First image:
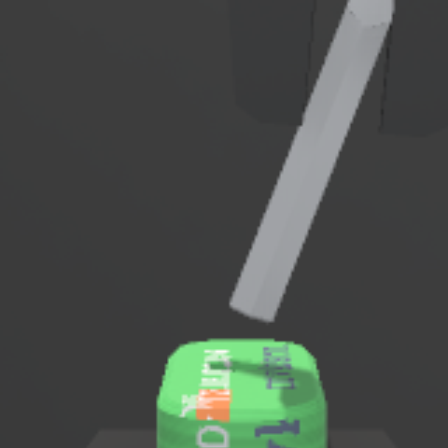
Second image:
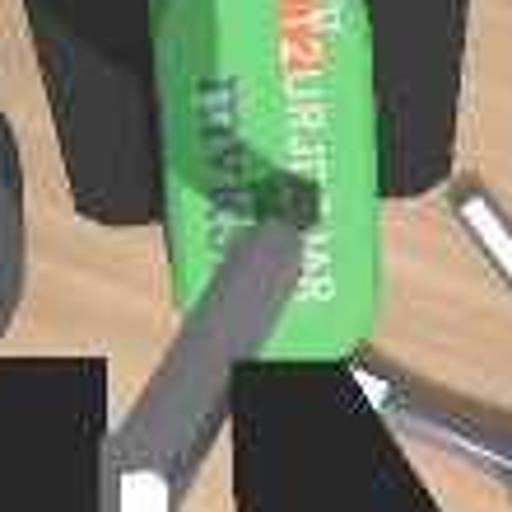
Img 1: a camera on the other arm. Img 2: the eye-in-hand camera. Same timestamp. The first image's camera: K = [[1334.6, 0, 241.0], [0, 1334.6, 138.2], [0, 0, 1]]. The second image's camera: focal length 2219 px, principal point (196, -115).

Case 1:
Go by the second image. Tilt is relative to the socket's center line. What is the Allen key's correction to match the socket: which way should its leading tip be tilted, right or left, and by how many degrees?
Left, 21 degrees

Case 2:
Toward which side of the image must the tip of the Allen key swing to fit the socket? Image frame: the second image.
Left

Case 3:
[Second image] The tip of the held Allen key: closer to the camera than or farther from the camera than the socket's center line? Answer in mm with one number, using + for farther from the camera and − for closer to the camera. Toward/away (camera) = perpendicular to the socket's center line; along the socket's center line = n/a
+0.6

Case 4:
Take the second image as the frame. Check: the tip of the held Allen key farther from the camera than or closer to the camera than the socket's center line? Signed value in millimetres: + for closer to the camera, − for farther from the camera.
-0.6

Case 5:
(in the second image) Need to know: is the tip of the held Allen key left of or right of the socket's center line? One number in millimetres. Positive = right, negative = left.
-2.2
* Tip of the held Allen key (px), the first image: (250, 313)
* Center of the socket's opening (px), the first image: (234, 364)
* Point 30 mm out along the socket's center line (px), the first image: (234, 112)
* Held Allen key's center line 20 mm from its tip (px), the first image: (312, 157)
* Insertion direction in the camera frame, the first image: [0.00, 1.00, 0.04]
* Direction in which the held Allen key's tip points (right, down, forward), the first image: [-0.36, 0.93, 0.05]
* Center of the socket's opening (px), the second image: (286, 206)
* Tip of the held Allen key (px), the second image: (273, 248)
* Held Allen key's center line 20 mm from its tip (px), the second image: (211, 359)
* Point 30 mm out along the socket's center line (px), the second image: (343, 368)
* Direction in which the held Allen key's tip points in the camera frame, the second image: [0.27, -0.26, 0.93]
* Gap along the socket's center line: 5.9 mm
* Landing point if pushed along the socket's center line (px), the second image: (264, 220)
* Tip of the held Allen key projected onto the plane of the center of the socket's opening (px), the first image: (250, 363)
